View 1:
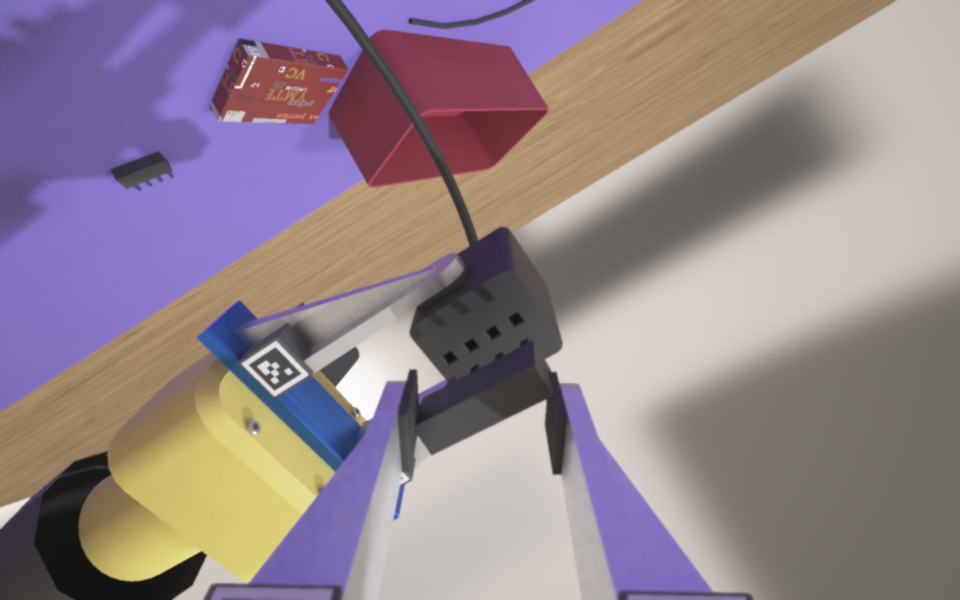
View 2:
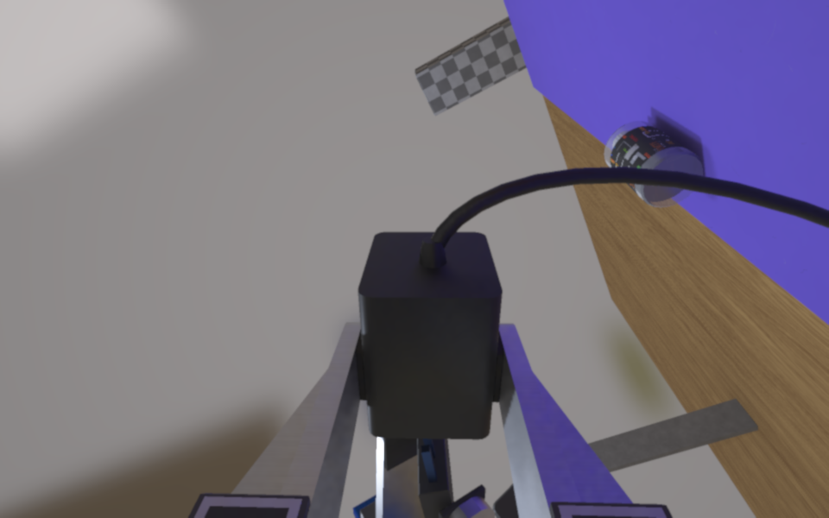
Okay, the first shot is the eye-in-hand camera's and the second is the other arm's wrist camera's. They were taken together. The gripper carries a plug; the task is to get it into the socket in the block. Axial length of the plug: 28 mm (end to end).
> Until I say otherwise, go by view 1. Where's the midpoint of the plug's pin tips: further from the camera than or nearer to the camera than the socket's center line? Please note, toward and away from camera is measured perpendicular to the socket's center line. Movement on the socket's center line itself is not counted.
Further

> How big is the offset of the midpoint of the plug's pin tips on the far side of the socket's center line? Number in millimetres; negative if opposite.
1.3

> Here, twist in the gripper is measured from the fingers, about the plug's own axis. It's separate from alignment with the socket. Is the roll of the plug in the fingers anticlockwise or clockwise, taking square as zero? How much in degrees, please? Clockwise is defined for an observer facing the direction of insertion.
31.6° anticlockwise

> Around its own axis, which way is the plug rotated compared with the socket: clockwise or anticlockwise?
Clockwise

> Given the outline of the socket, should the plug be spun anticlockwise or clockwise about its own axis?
Anticlockwise

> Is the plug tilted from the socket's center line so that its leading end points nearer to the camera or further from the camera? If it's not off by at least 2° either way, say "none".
Further

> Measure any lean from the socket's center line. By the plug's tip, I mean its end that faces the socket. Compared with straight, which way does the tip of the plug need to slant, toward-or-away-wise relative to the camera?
Toward the camera

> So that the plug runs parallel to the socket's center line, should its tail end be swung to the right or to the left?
Right

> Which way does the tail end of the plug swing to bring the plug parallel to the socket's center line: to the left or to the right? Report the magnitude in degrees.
3.9° right

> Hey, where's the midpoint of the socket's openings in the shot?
[481, 339]

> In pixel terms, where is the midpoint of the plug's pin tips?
[489, 362]

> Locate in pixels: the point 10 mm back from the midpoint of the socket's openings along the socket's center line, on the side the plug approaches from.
[481, 356]

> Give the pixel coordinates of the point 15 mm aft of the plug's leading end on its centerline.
[485, 386]

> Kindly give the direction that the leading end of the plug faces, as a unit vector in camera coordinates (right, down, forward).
[0.08, -0.28, 0.96]

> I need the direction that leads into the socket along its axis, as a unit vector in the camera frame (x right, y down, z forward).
[0.01, -0.42, 0.91]

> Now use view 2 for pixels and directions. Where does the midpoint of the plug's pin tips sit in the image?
[423, 415]

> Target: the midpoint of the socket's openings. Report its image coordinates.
[431, 390]

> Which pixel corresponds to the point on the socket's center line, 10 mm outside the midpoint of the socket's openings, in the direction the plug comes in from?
[431, 416]

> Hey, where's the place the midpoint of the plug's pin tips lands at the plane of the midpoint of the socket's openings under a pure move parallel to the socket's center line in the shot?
[423, 388]

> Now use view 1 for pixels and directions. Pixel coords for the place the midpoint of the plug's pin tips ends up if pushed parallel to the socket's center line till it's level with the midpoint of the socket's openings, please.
[488, 343]
